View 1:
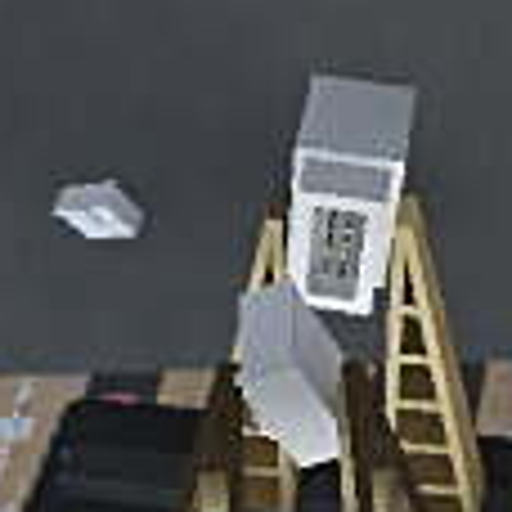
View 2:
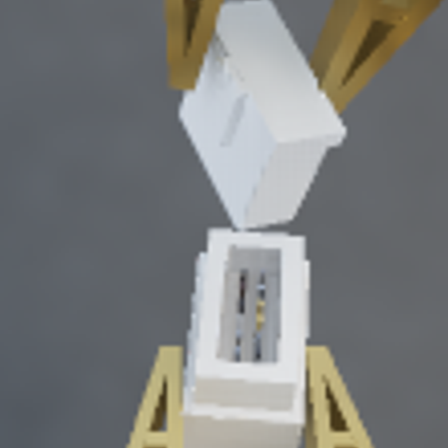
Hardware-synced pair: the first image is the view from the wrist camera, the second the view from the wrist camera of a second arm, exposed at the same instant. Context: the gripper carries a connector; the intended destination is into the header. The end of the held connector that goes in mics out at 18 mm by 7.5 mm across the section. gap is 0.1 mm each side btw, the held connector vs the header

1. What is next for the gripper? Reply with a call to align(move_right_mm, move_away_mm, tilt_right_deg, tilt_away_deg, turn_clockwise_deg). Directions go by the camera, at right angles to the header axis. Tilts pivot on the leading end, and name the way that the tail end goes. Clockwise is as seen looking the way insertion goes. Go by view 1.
align(3.7, 5.2, -12, 1, 28)
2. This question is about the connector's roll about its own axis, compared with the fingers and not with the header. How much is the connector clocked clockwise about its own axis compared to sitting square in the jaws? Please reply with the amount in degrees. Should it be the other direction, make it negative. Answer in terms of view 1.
-28
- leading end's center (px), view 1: [292, 326]
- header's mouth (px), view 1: [334, 255]
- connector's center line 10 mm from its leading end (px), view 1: [296, 386]
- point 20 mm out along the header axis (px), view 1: [314, 359]
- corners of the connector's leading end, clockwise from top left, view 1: [237, 294], [290, 275], [344, 356], [294, 372]
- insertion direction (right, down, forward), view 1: [0.19, -0.77, 0.61]
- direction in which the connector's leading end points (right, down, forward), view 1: [-0.01, -0.78, 0.62]
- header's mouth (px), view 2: [251, 303]
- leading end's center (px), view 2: [235, 165]
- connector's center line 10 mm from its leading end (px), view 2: [258, 104]
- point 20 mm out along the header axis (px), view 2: [262, 200]
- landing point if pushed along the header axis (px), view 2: [228, 267]
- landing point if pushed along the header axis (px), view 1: [314, 225]
